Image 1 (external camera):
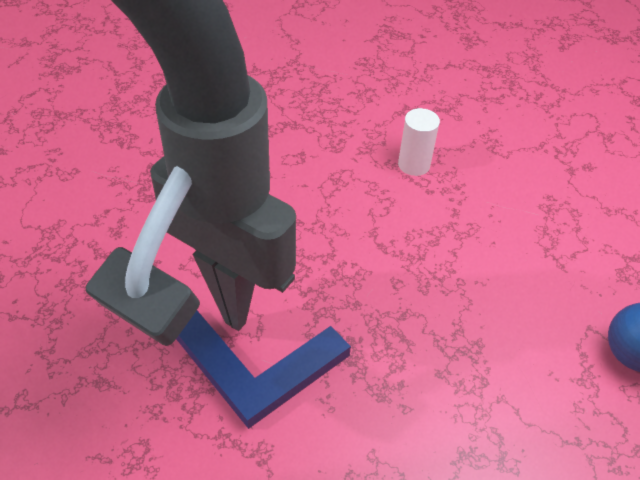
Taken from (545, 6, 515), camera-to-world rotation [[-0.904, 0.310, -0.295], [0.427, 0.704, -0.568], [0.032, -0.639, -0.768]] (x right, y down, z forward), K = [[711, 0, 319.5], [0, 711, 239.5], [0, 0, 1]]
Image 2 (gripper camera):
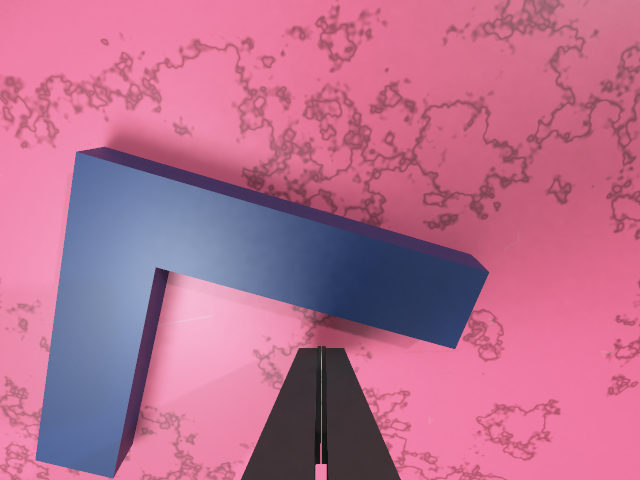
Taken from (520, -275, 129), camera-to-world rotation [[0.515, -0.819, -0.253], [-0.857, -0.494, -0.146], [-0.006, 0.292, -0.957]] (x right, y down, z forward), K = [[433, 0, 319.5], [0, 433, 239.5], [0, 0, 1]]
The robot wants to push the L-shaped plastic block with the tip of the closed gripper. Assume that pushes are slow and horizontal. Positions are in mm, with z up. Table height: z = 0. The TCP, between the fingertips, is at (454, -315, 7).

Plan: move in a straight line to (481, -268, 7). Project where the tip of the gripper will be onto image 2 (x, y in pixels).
(231, 214)

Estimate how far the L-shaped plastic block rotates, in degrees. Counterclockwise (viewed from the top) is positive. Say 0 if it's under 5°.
25
